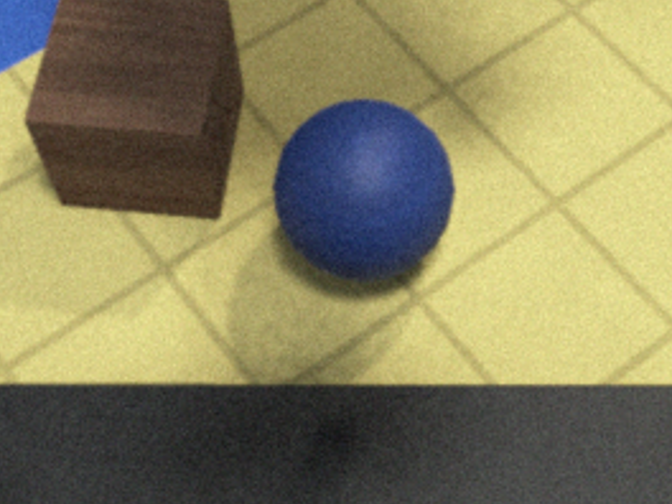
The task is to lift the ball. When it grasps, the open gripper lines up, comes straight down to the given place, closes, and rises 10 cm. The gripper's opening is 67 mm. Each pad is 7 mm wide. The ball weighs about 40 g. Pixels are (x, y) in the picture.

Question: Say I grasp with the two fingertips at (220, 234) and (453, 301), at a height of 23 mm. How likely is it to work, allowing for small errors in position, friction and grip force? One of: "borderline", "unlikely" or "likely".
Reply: unlikely
